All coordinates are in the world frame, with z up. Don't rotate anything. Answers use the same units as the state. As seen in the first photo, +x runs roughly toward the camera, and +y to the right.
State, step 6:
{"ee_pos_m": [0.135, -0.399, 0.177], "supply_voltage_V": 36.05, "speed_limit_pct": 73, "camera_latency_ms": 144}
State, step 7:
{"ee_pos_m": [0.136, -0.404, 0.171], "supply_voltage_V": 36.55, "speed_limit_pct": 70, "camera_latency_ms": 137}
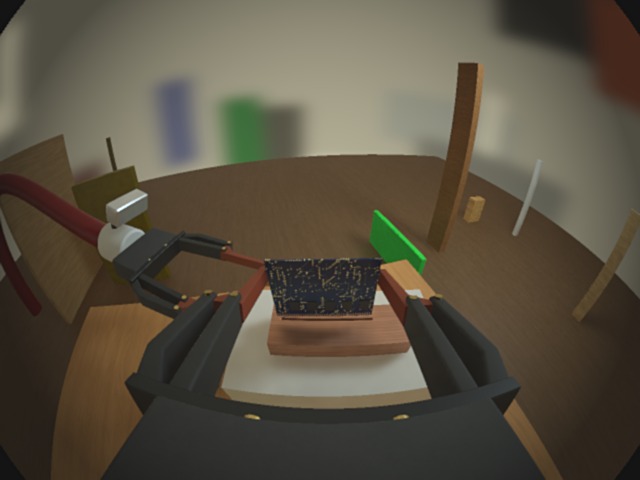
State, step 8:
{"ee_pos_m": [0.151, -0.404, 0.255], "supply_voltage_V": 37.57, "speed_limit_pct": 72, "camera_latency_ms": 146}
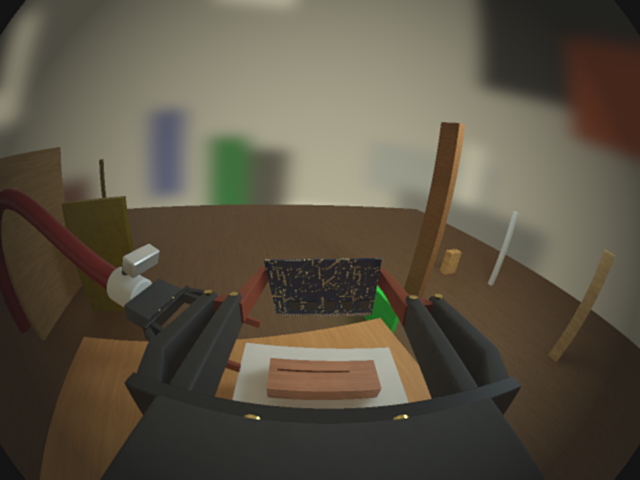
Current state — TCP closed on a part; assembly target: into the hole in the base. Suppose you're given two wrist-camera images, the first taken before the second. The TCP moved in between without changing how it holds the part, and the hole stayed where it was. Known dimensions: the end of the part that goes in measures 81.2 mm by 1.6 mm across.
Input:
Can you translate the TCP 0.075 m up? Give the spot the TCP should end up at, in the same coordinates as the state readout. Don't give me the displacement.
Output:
[0.151, -0.404, 0.330]

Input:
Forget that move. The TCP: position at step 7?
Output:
[0.136, -0.404, 0.171]

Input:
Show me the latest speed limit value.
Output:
72%
